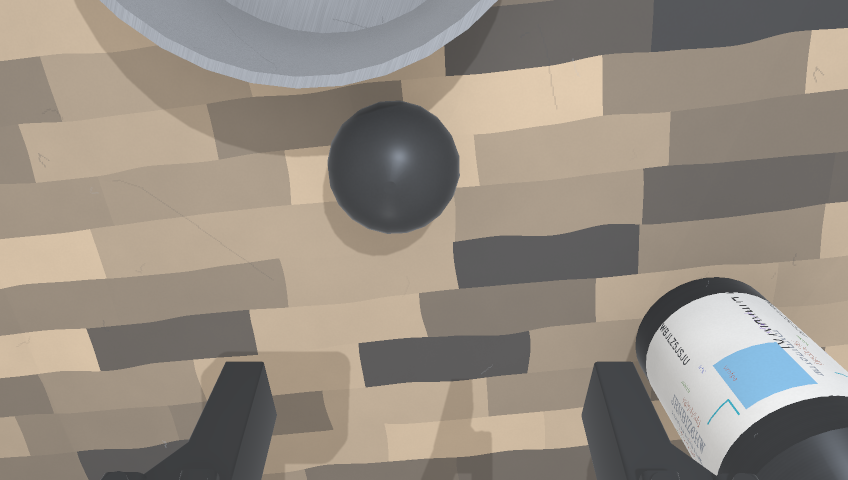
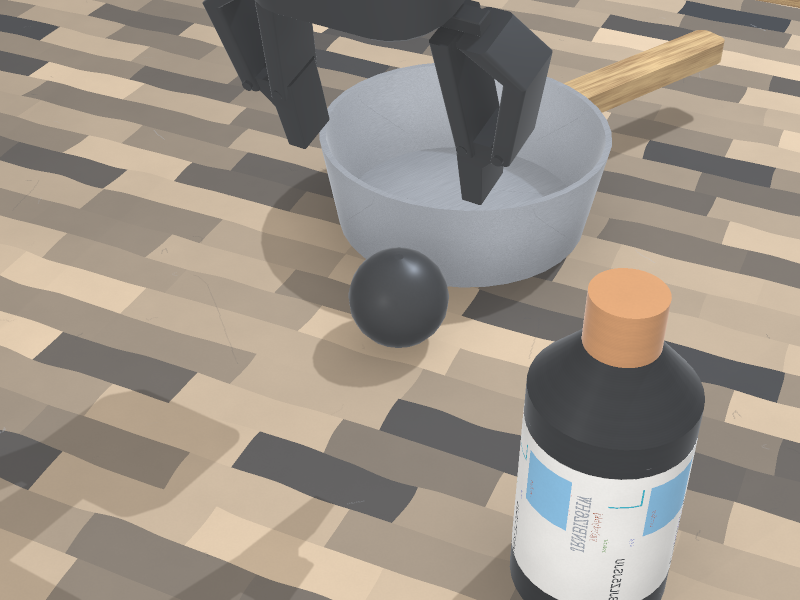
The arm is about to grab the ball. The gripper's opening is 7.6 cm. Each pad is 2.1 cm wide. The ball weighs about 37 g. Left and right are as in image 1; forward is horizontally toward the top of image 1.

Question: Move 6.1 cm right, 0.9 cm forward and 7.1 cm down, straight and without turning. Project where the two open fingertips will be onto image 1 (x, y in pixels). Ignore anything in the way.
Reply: (494, 243) and (716, 243)

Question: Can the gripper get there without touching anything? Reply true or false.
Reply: true
